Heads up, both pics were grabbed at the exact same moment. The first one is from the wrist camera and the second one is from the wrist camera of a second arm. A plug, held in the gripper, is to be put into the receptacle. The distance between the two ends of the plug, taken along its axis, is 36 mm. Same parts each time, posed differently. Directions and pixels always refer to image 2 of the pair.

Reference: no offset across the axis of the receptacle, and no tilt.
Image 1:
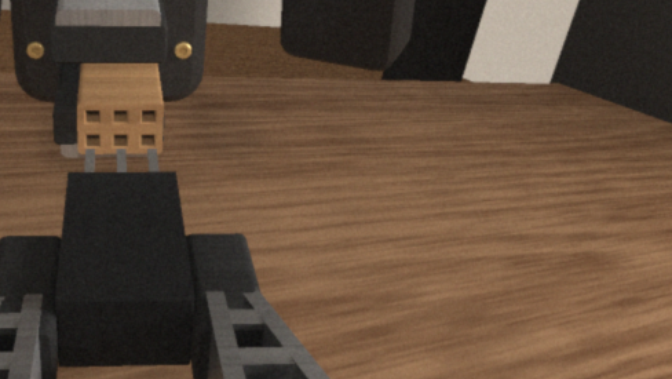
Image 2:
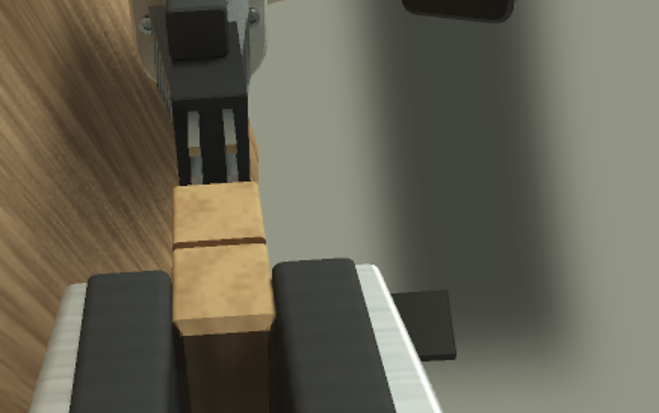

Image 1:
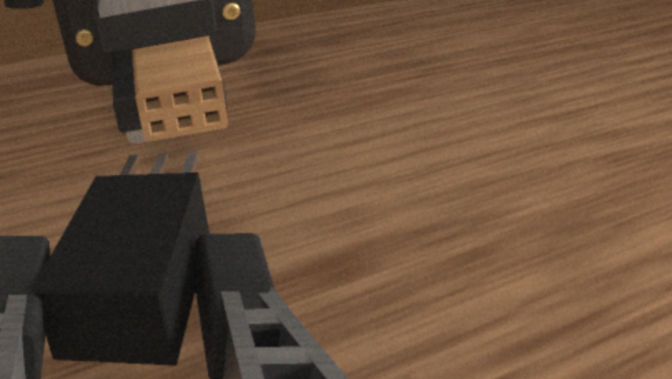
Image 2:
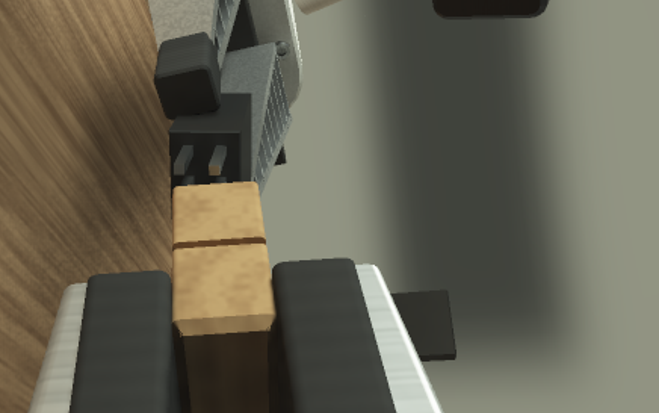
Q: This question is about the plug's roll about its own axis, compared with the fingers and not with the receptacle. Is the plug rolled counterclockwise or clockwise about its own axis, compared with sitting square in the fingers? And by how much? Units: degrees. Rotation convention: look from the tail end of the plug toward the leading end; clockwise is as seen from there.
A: 12 deg counterclockwise

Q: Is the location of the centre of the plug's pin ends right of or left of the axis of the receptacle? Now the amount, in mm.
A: 2.7 mm left

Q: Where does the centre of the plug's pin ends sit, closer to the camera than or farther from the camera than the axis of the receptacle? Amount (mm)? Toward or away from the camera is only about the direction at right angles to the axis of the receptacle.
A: 4.5 mm farther
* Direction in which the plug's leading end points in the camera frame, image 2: [-0.10, 0.32, -0.94]
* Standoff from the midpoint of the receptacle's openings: 12.9 mm

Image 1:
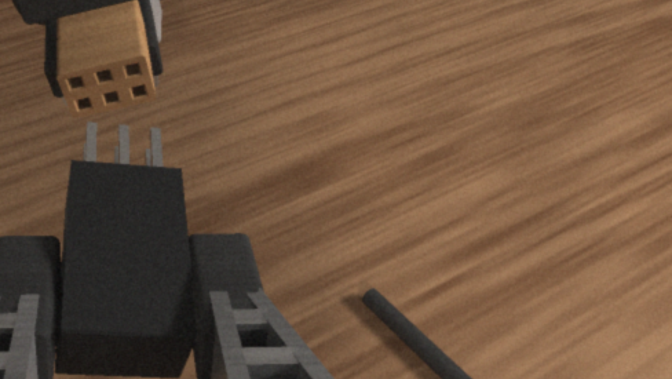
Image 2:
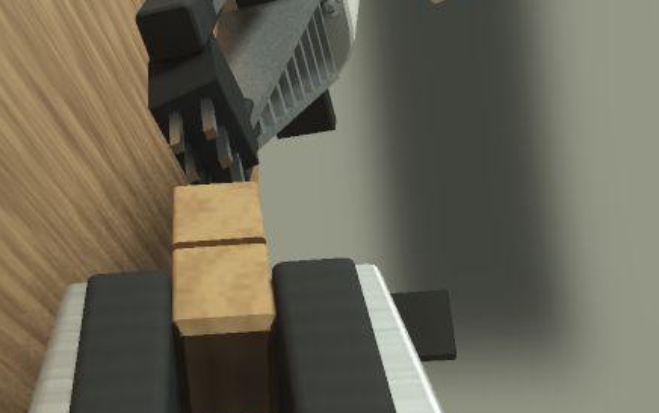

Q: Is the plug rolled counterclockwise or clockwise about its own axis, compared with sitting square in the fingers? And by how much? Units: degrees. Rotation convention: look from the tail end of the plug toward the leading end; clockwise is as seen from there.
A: 7 deg clockwise

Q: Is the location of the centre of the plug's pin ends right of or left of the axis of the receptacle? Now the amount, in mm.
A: 0.7 mm left

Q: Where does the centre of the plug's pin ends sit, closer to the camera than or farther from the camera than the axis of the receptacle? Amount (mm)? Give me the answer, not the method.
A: 1.4 mm closer
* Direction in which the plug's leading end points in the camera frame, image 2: [0.07, 0.50, -0.86]
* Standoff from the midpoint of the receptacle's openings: 12.6 mm
